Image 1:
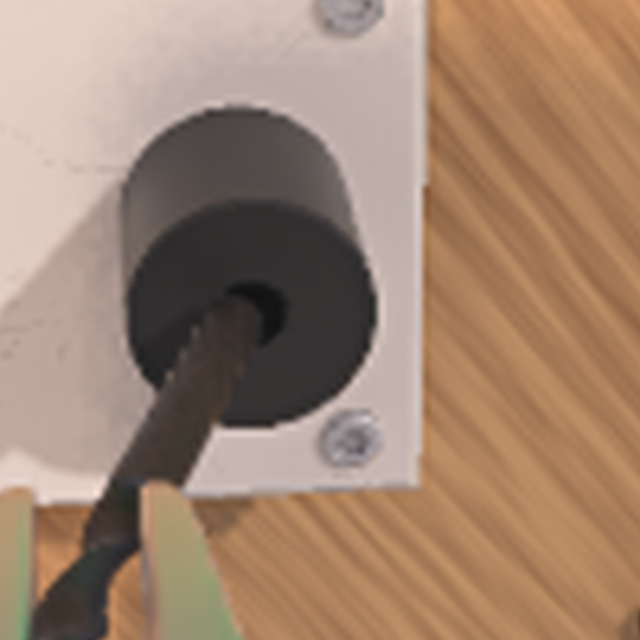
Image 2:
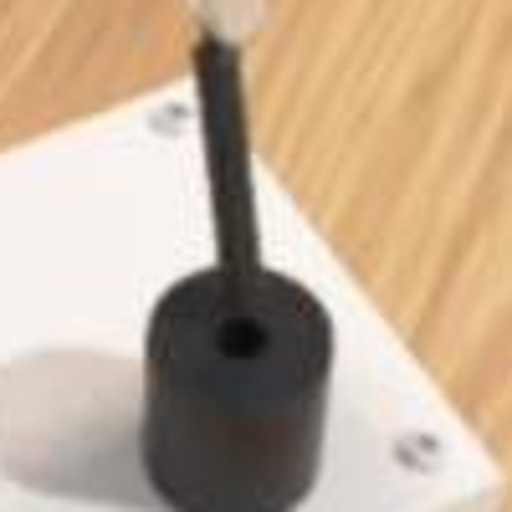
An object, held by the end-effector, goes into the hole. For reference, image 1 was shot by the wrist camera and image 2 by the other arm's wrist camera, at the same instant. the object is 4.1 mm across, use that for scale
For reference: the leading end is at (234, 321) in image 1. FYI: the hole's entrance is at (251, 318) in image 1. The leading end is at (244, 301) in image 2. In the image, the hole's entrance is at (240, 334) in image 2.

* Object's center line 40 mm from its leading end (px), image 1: (71, 623)
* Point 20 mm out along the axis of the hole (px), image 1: (274, 451)
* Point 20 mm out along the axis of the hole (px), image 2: (251, 190)
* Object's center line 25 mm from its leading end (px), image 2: (216, 68)
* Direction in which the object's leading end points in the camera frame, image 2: [0.14, 0.83, 0.55]
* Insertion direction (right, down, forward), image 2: [0.01, 0.67, 0.74]
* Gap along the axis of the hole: 2.6 mm
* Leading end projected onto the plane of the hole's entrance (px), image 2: (243, 319)
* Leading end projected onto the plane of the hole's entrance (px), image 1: (232, 305)
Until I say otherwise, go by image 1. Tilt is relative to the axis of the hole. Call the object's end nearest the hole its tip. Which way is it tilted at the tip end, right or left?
right
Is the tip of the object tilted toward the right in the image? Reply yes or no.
yes
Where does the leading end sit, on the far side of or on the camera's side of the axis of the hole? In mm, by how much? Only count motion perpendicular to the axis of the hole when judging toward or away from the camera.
Camera's side, 1.2 mm
